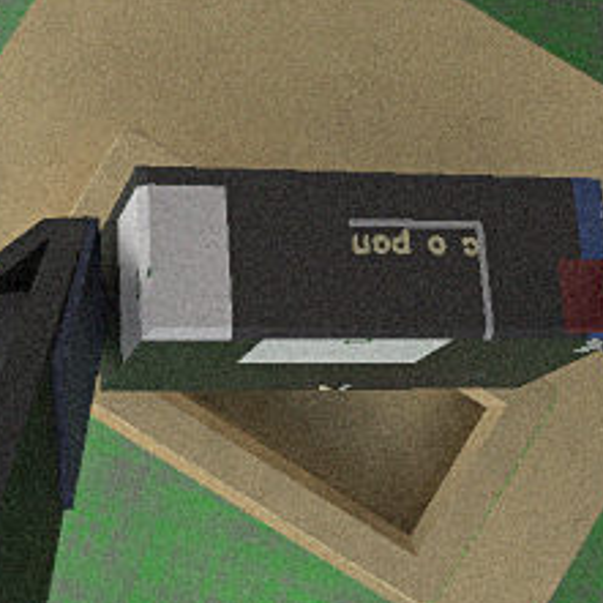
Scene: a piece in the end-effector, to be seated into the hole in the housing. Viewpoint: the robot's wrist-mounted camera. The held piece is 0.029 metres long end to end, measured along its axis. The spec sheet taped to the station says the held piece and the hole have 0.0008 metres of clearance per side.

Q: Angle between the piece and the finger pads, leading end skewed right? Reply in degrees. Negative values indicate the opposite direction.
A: -14
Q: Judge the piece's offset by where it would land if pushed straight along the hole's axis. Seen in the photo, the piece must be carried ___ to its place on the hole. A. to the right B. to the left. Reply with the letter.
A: B
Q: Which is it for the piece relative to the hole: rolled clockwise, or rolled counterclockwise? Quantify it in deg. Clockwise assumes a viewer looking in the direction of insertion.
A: Counterclockwise, 33°
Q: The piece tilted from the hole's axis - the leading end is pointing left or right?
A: Left
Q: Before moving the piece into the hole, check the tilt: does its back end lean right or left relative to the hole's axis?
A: Right
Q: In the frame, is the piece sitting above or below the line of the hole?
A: Above
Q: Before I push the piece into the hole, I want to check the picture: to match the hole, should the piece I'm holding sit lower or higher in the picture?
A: lower
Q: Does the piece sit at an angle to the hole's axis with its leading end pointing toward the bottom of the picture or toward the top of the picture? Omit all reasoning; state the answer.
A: Down
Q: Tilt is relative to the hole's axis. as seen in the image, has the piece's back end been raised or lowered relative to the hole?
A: it's been raised.
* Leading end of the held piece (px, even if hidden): [308, 318]
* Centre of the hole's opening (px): [276, 365]
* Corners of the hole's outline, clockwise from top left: [143, 195], [489, 408], [411, 538], [64, 322]
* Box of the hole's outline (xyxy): [64, 195, 489, 538]
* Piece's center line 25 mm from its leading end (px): [375, 261]
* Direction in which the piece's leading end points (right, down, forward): [-0.24, 0.30, 0.92]
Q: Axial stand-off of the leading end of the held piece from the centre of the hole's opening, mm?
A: Can't tell exactly when looking along the axis: probably 12 to 33 mm. A side view would help.
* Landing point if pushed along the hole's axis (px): [302, 317]
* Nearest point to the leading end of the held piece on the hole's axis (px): [280, 370]
